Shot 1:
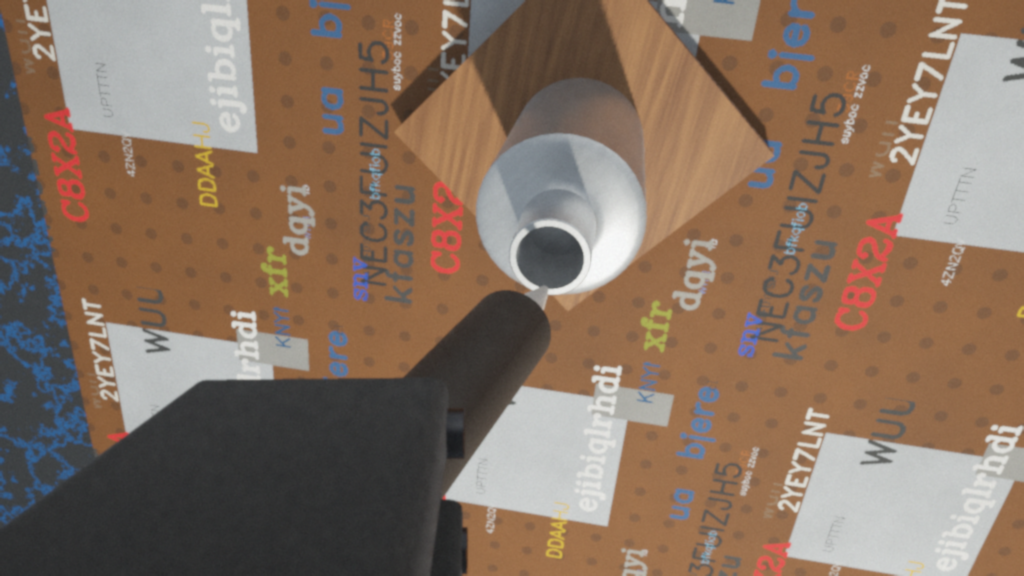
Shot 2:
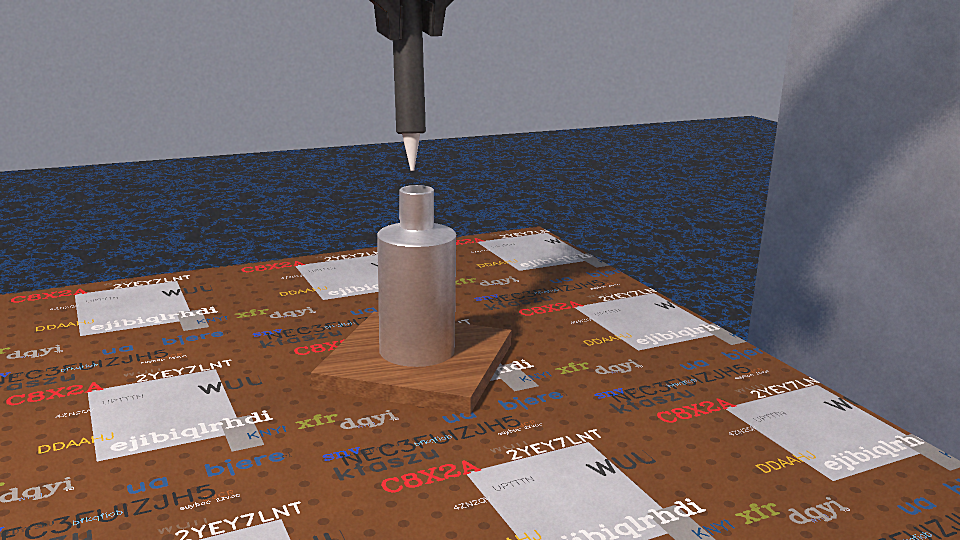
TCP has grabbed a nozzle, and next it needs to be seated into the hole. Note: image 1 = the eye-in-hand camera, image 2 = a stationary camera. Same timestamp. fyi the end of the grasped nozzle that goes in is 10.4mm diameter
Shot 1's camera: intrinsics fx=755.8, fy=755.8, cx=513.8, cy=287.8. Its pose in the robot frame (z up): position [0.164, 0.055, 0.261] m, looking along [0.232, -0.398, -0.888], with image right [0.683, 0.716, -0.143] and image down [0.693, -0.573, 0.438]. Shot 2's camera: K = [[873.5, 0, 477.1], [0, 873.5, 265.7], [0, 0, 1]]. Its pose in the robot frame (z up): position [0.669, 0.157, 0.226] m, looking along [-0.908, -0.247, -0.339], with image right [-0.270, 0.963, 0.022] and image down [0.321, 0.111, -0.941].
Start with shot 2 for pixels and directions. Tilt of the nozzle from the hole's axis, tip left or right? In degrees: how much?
Right, 2°
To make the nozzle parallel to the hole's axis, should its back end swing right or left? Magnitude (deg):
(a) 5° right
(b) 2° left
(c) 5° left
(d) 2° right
d
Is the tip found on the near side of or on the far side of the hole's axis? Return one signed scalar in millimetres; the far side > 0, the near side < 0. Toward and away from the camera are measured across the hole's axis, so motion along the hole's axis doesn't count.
-1.2
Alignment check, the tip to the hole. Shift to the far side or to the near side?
Far side
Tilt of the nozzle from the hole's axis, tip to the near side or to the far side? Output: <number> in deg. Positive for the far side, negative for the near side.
-12
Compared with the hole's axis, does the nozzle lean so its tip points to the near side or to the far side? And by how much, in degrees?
Near side, 12°
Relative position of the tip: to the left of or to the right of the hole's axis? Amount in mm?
Left, 2.5 mm
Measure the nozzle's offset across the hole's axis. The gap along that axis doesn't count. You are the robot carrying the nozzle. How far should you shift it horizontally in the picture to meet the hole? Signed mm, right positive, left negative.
+2.5 mm
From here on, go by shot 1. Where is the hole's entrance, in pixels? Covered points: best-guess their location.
(549, 258)
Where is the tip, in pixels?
(544, 289)
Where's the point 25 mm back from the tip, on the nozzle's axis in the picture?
(505, 335)
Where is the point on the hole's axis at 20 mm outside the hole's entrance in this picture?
(540, 295)
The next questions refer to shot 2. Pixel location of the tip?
(412, 170)
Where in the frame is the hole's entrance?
(416, 189)
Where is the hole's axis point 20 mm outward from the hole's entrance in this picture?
(416, 155)
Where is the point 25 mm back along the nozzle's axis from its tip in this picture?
(410, 126)
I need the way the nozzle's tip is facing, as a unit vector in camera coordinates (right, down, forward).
[0.03, 0.99, 0.14]
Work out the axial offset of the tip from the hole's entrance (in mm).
11.5 mm
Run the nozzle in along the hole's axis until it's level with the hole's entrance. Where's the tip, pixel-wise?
(412, 189)
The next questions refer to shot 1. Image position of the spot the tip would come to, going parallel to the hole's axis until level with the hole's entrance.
(549, 268)
